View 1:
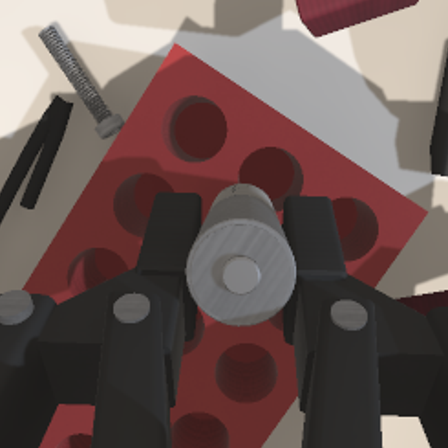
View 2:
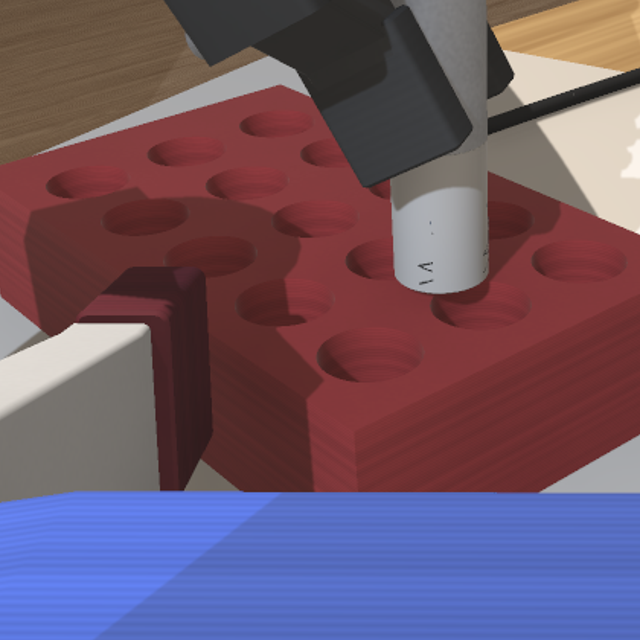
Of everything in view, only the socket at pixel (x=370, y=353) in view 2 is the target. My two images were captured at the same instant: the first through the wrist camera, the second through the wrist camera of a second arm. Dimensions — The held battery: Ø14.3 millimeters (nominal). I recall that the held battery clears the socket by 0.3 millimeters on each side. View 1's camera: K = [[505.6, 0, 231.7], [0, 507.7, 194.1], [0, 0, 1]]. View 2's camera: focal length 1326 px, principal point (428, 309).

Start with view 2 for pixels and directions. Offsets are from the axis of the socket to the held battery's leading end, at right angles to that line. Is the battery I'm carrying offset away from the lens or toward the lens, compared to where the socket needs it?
It's offset away from the lens.
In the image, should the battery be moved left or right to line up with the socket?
Left
